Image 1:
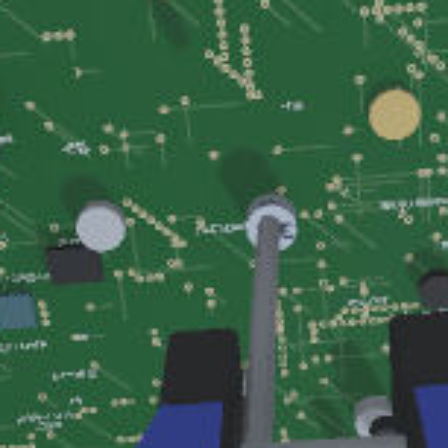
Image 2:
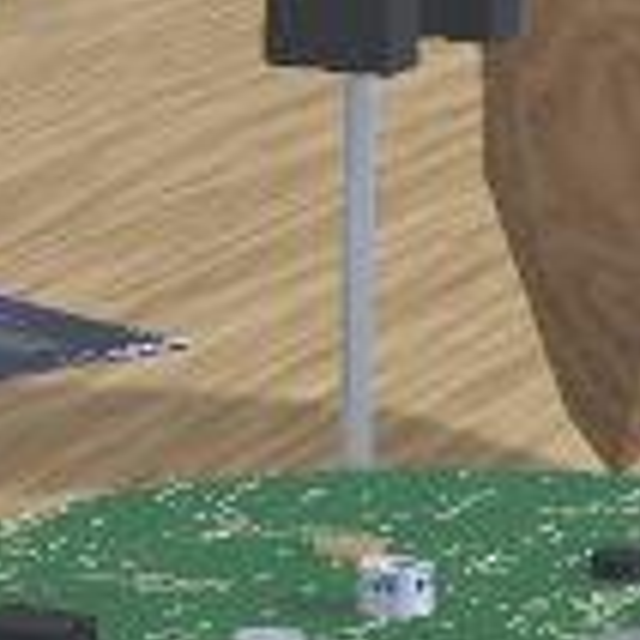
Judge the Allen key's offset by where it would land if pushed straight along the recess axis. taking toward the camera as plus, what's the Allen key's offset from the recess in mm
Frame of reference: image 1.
+5.0 mm
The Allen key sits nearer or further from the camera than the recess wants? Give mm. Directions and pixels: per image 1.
Nearer, 5.0 mm.
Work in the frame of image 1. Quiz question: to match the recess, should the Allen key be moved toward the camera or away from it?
Away from it
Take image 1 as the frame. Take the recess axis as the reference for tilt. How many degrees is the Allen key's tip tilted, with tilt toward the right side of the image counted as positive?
2°
